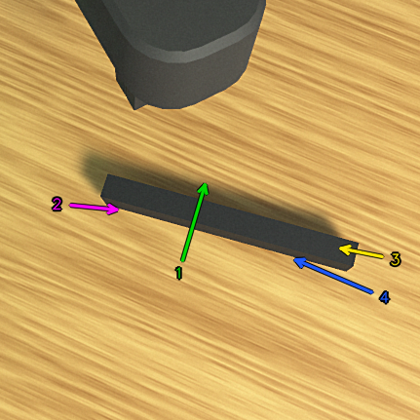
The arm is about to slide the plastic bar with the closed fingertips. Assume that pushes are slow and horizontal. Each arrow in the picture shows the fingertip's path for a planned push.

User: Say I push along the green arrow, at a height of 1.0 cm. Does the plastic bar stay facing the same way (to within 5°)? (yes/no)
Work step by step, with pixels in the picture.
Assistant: The push goes from (182, 260) to (204, 185).
In the picture, it goes mostly up.
The center of mass is at (228, 223).
The push's line passes left of the center of mass.
Pushing up, left of the center of mass, turns it clockwise.
Answer: no
